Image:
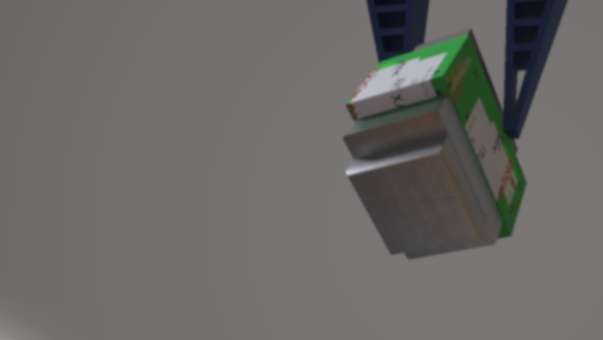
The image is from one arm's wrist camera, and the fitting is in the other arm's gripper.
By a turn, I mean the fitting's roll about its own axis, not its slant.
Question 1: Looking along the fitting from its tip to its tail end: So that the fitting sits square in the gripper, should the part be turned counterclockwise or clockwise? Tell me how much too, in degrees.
15° clockwise
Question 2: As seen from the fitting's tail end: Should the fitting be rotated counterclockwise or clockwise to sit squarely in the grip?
counterclockwise
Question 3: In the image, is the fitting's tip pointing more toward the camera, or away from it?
toward
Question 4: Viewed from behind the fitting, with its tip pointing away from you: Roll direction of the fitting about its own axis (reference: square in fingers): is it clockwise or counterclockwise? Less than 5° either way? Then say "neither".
clockwise
